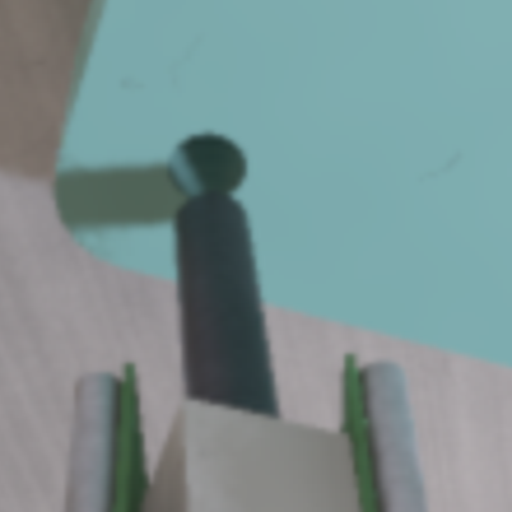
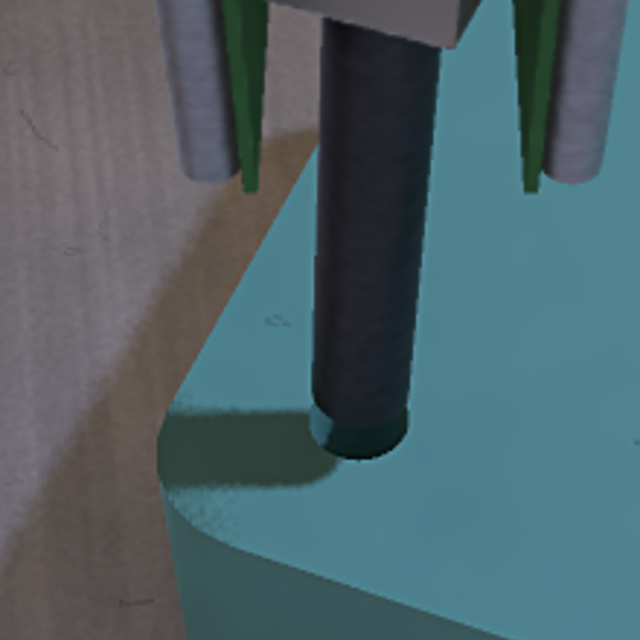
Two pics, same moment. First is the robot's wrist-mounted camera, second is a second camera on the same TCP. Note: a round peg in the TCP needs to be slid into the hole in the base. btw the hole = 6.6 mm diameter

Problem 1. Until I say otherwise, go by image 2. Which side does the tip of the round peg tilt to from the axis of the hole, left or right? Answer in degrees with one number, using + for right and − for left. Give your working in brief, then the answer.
Tip at (360,389)
20 mm back along its center line: (375,142)
If it were straight, that would be at (359,159)
The difference has a component of 16.4 px right
At about 18.98 px/mm, that's 16.4 / 18.98 = 0.9 mm
Its tail end leans asin(0.9 / 20) = 3° that way, so its tip points left
So: -3

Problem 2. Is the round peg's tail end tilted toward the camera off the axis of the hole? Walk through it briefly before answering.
Tip at (360,389)
20 mm back along its center line: (375,142)
If it were straight, that would be at (359,159)
The difference has a component of 17.7 px away from the camera
At about 13.46 px/mm, that's 17.7 / 13.46 = 1.3 mm
Its tail end leans asin(1.3 / 20) = 4° that way, so its tip points toward the camera
So: No

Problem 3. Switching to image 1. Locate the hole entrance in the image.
(207,167)

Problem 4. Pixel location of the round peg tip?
(211,225)

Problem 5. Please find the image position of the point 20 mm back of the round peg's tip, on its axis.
(227,371)

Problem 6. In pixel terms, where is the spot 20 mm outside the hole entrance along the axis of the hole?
(211,313)

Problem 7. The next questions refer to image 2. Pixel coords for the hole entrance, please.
(358,418)

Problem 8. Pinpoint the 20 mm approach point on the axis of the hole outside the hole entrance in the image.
(357,208)

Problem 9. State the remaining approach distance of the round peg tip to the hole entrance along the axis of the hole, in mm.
5.8 mm

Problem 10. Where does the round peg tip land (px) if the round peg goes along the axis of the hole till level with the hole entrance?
(360,443)

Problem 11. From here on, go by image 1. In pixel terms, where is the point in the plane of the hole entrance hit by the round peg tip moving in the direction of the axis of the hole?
(210,187)
